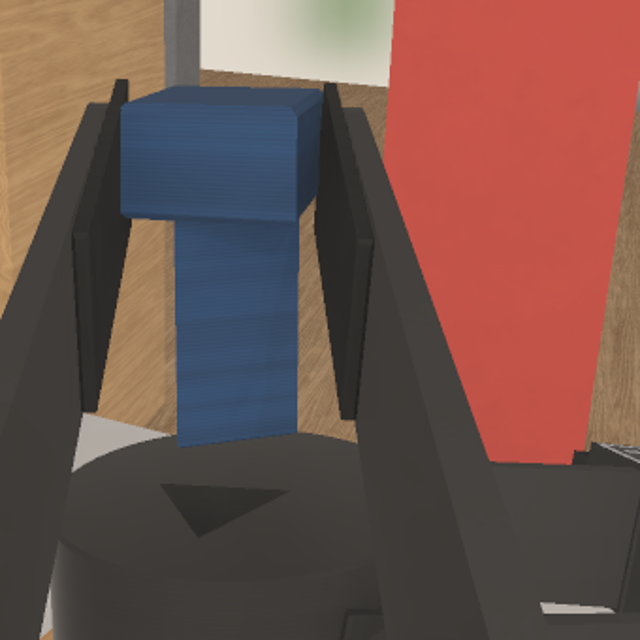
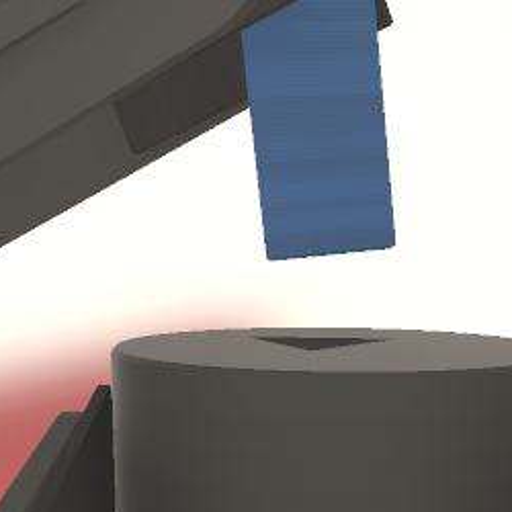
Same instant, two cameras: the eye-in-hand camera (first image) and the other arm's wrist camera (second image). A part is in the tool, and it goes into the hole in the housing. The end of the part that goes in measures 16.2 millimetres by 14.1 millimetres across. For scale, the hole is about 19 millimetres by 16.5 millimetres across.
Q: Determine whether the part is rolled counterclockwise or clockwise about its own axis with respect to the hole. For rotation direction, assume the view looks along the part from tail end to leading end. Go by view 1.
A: Clockwise

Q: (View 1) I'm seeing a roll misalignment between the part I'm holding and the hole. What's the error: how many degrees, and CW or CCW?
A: 33° CW

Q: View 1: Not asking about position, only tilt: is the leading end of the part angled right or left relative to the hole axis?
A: Left

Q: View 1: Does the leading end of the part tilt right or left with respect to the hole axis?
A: Left

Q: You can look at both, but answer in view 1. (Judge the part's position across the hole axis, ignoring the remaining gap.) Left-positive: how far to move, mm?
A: 2.0 mm

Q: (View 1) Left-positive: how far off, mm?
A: -2.0 mm

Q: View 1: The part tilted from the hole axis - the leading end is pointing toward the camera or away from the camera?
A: Away
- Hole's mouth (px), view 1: (216, 502)
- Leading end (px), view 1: (228, 427)
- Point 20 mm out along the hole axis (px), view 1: (210, 357)
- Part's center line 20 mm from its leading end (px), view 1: (227, 284)
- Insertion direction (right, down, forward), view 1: [0.04, 0.99, 0.10]
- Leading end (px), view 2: (316, 256)
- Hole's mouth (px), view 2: (317, 341)
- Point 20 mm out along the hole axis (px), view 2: (318, 170)
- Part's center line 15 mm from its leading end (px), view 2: (303, 123)
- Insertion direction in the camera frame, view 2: [-0.01, 0.97, 0.23]
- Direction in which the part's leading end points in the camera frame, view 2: [0.10, 0.97, 0.21]
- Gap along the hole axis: 10.2 mm
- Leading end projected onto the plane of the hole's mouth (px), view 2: (316, 343)
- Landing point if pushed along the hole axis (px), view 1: (231, 500)
